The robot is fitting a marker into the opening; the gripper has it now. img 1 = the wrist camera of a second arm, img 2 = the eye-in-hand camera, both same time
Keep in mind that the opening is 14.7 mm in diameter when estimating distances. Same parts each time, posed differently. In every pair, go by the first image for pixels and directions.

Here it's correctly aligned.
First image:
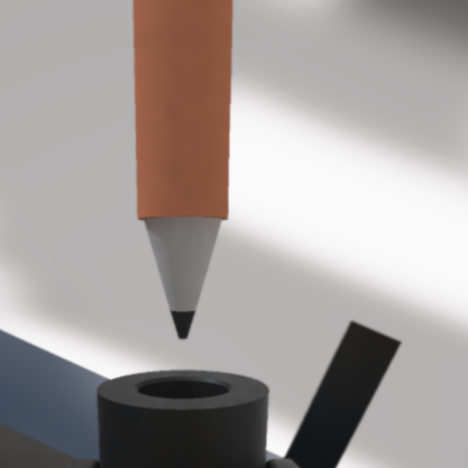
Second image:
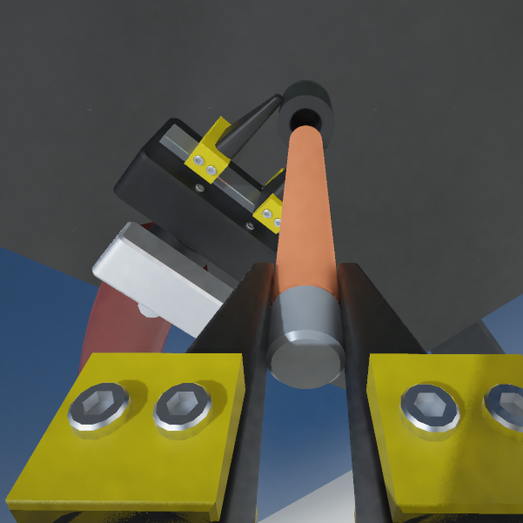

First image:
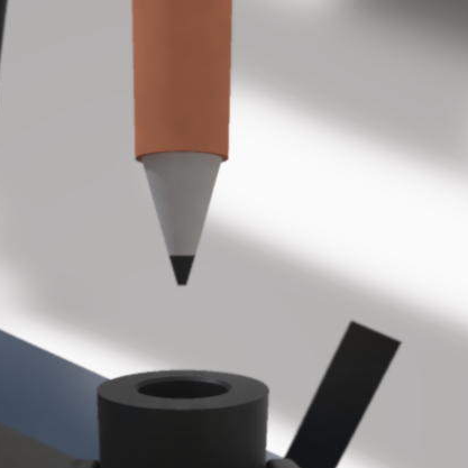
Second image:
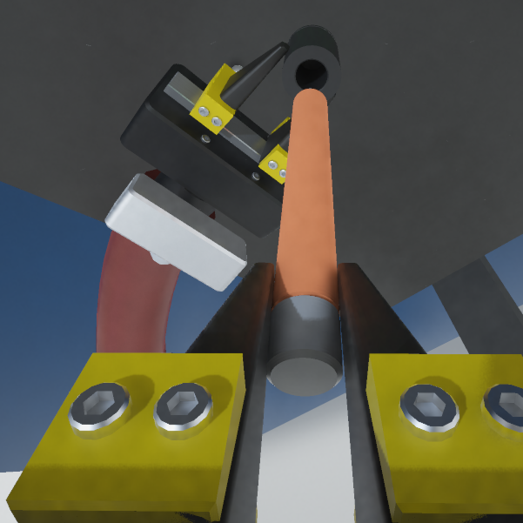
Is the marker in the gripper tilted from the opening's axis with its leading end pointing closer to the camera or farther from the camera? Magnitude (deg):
0°
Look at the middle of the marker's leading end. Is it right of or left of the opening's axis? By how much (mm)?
0.1 mm left
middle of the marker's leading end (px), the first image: (182, 285)

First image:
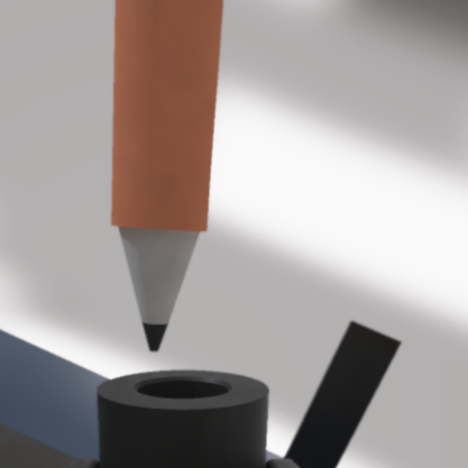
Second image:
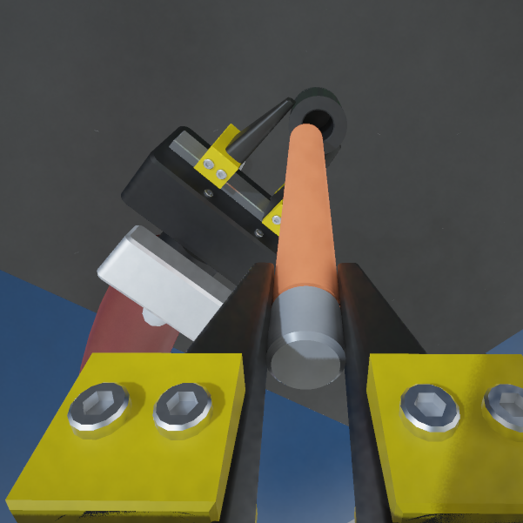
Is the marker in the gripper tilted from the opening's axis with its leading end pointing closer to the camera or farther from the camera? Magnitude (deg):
4° farther
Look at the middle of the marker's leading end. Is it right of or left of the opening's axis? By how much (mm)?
4.5 mm left
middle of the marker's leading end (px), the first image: (153, 350)
